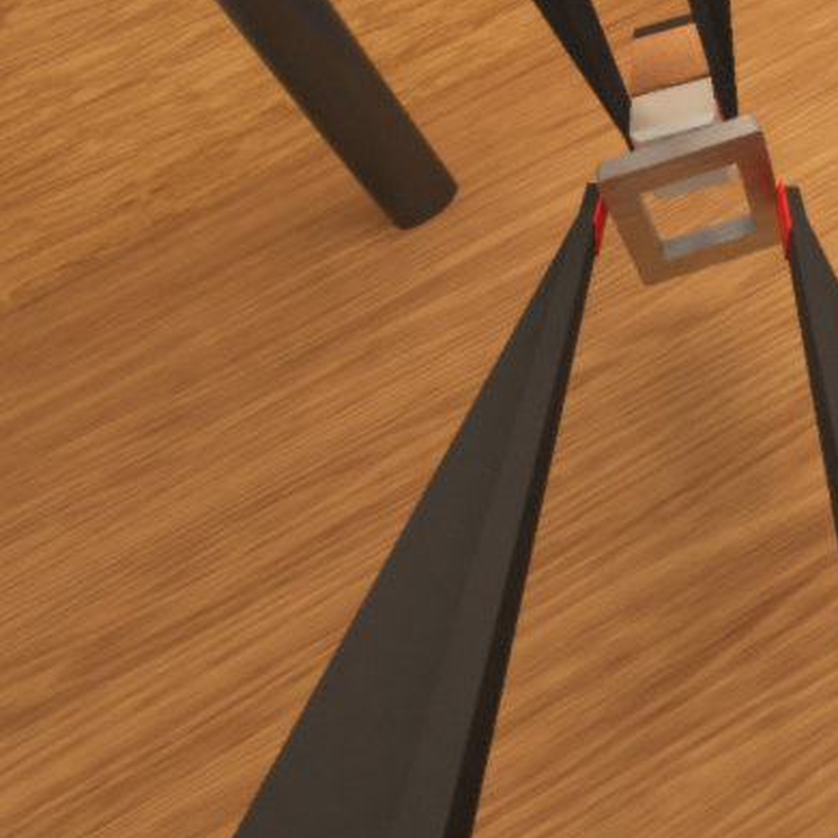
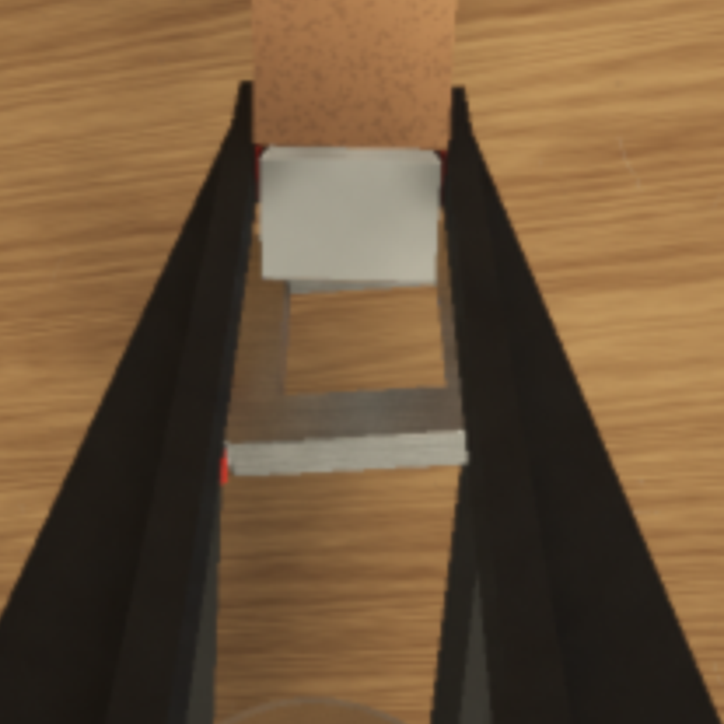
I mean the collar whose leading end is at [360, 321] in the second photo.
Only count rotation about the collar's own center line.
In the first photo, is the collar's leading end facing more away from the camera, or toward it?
Away
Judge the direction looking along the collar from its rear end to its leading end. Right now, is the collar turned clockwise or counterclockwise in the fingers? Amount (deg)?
15.1 deg counterclockwise
